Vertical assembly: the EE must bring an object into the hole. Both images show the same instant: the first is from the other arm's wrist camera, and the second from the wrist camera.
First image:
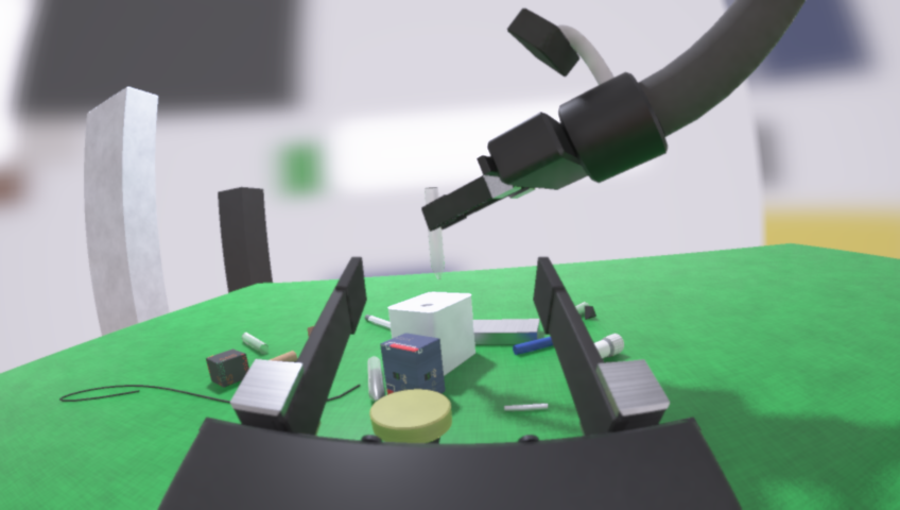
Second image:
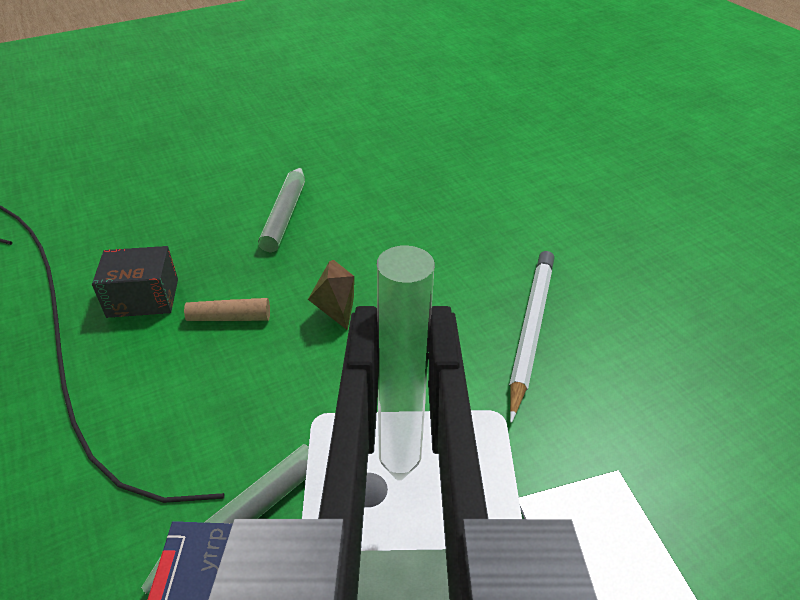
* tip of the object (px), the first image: (439, 279)
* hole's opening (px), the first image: (426, 305)
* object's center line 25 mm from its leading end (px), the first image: (436, 251)
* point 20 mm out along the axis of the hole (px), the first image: (424, 283)
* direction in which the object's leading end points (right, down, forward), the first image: [0.08, 0.99, 0.08]
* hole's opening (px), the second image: (368, 489)
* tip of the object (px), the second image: (399, 476)
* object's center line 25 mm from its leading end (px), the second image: (400, 425)
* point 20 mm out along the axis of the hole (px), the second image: (365, 455)
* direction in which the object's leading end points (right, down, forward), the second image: [-0.02, 0.73, 0.68]
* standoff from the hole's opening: 22.0 mm
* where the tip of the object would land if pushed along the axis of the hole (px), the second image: (399, 513)
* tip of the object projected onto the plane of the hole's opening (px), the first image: (441, 302)
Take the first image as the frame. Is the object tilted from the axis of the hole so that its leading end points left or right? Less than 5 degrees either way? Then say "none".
none
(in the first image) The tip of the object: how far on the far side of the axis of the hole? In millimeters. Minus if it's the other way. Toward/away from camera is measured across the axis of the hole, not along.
3.3
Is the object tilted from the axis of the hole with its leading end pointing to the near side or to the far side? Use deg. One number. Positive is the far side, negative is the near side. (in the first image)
-1
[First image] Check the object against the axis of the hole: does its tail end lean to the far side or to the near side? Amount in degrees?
1 degree to the far side
